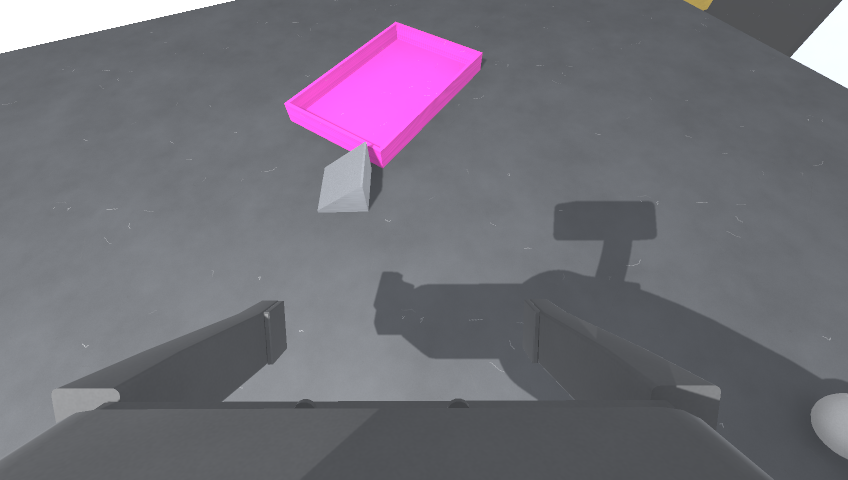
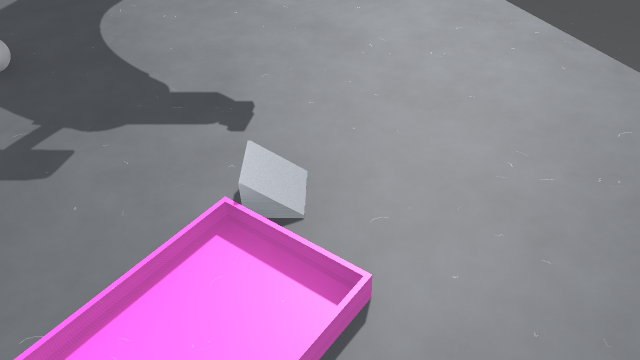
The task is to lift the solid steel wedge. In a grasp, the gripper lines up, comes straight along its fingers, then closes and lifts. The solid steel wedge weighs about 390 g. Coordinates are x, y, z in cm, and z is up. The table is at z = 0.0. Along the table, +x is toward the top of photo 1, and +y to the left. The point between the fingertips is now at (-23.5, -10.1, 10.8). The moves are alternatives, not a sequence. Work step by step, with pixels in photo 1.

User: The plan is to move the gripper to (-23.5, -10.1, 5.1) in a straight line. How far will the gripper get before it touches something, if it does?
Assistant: Path of the gripper's tip: (404, 324) to (409, 354)
Height above the table: 10.8 cm to 5.1 cm
Nothing is in the way.
Answer: All the way

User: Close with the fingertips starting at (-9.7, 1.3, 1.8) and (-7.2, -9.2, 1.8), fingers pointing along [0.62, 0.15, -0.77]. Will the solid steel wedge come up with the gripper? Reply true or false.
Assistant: Open fingertips: (286, 205) and (405, 182)
Their height above the table: 1.8 cm
Way in: clear.
The fingers overlap it by 2.0 cm from their tips.
They meet a corner or a slope.
That's too steep for friction to hold.
Answer: false
